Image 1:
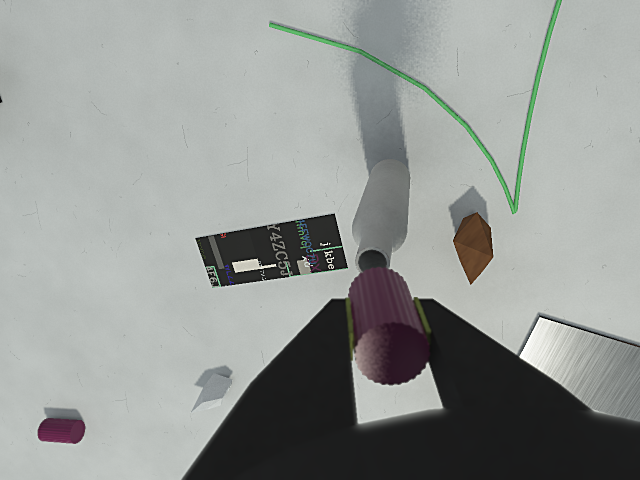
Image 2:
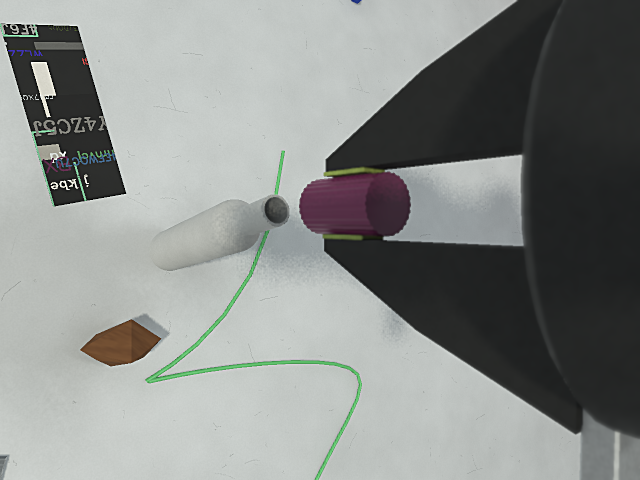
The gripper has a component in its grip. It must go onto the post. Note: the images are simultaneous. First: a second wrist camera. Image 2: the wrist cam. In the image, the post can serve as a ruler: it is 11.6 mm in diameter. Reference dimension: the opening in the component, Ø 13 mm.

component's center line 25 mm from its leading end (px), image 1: [389, 344]
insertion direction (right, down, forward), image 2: [-0.58, 0.16, 0.80]
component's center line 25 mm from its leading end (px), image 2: [377, 204]
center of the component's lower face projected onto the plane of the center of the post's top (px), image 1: [383, 259]
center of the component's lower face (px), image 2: [321, 206]

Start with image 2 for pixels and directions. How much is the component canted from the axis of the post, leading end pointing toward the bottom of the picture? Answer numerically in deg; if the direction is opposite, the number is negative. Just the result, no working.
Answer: -10.1

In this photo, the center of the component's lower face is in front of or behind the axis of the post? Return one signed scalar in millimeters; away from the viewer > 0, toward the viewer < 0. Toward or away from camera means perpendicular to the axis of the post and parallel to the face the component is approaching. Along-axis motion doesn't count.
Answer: 0.2
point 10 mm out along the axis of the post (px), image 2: [291, 204]
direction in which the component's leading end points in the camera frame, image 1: [0.02, -0.36, 0.93]
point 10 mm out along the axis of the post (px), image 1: [369, 276]

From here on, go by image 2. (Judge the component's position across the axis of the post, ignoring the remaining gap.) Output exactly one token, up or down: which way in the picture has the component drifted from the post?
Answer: down

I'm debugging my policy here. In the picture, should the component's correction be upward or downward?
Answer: Upward
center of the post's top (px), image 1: [372, 262]
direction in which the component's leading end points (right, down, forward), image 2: [-0.60, -0.03, 0.80]
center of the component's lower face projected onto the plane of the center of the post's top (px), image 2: [280, 220]
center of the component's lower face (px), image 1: [378, 294]
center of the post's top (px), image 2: [276, 210]
